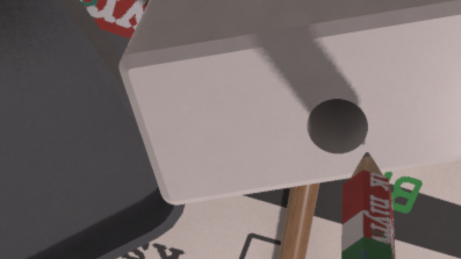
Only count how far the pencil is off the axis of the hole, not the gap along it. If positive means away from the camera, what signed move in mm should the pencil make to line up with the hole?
-4.3 mm
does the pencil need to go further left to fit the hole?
yes
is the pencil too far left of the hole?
no
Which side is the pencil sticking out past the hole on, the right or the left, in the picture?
right
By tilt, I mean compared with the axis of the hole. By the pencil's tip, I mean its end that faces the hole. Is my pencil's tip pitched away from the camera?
No.
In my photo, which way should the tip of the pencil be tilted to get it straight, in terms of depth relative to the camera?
Away from the camera
